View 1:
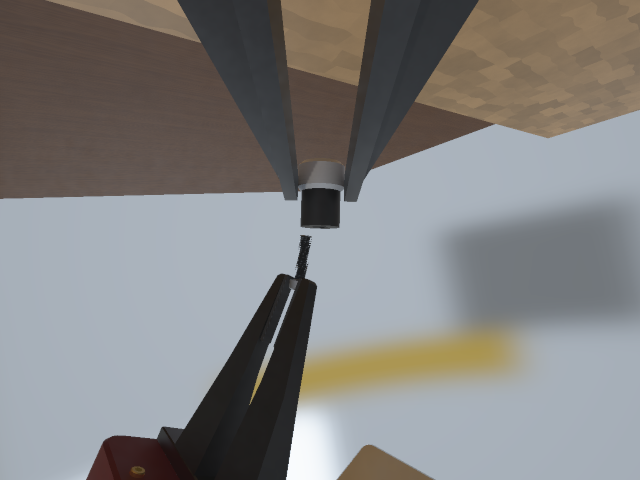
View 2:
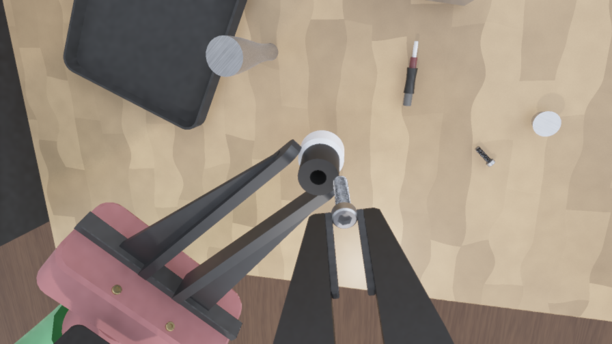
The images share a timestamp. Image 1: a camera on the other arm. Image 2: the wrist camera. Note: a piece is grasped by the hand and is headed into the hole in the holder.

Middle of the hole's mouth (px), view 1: [320, 227]
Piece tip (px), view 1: [306, 235]
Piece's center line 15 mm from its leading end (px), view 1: [300, 274]
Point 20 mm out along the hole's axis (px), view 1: [318, 281]
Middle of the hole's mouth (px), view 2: [318, 177]
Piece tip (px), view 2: [340, 181]
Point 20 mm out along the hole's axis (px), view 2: [313, 208]
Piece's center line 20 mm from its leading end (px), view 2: [344, 217]
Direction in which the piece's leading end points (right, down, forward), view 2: [0.01, -0.52, 0.85]
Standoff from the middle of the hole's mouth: 2.9 mm
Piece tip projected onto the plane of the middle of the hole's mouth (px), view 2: [340, 177]
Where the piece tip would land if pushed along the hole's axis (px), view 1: [306, 228]
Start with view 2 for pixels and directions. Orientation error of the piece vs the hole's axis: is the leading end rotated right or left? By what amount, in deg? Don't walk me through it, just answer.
Left, 5.2°
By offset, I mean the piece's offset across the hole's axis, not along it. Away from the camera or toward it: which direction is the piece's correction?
Away from the camera.
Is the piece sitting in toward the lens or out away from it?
in
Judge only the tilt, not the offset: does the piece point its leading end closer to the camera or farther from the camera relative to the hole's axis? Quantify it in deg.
Closer, 3.8°
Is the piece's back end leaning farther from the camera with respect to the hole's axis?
Yes
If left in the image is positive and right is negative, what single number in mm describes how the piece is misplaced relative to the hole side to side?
-7.7 mm
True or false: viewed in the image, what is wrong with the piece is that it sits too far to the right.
True
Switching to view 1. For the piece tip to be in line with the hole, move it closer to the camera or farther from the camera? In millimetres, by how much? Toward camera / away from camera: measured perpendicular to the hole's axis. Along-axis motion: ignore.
Closer, 5.8 mm
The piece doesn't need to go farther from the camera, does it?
No, it doesn't.
